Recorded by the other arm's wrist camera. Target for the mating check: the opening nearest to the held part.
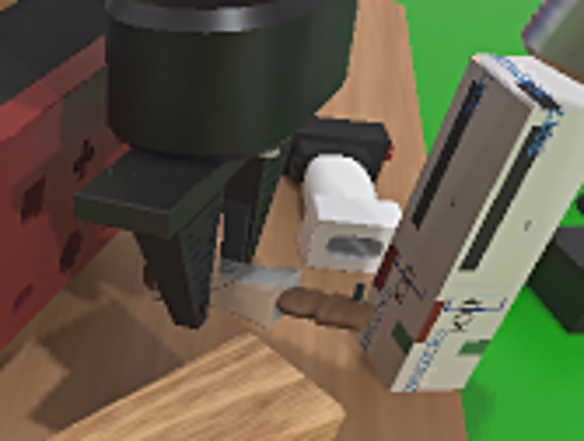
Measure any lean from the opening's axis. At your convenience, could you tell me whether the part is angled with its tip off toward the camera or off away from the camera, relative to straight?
Away
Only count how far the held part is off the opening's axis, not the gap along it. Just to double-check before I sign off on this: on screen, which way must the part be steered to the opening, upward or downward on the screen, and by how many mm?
Downward, 4.3 mm
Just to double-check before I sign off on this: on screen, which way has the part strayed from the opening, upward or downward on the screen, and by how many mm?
Upward, 4.3 mm
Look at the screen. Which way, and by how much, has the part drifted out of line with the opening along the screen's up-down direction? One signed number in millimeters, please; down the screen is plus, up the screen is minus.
-4.3 mm
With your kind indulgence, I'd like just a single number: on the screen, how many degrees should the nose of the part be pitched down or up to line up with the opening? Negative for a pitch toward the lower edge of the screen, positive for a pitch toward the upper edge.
+7.1°
